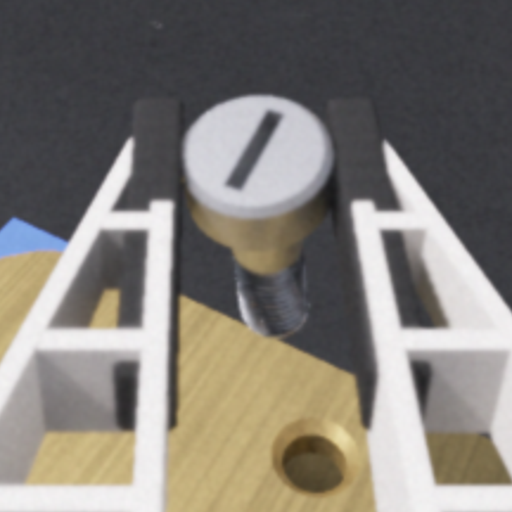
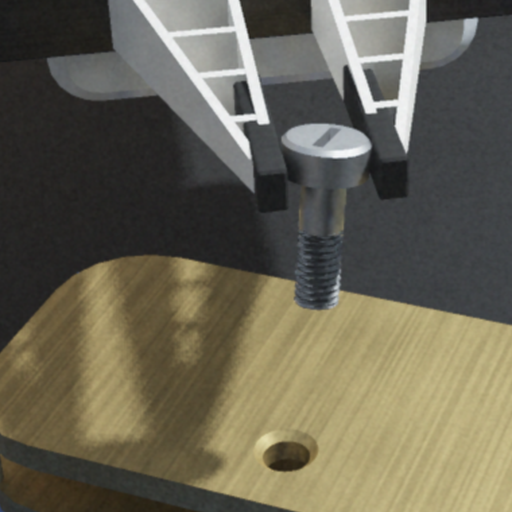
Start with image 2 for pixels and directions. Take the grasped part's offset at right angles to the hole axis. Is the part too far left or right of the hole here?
right
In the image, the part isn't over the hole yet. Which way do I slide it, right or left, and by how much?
Left, 6.4 mm
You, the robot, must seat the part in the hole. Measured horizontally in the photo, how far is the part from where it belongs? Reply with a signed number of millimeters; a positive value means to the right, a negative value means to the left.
+6.4 mm
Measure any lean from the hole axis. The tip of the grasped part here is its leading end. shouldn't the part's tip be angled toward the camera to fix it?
no
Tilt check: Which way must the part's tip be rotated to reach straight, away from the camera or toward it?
The tip must be rotated 11° away from the camera.
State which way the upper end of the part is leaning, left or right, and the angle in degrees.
Right, 5 degrees
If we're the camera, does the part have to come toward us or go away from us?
toward us
